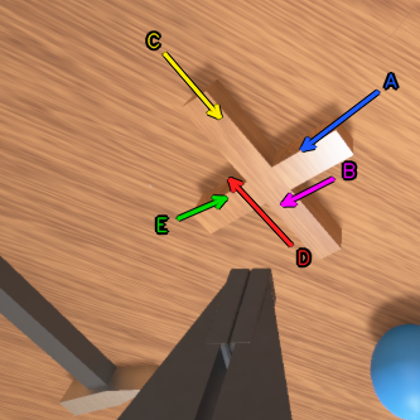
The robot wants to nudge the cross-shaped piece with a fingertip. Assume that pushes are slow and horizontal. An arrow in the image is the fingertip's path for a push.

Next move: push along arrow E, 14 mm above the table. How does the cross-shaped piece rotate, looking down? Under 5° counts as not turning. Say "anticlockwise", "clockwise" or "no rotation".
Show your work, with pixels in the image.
The push goes from [178, 218] to [225, 198].
In the image, it goes mostly right.
The center of mass is at [272, 176].
The push's line passes through the center of mass.
Pushing right, through the center of mass, slides it with almost no turn.
Answer: no rotation
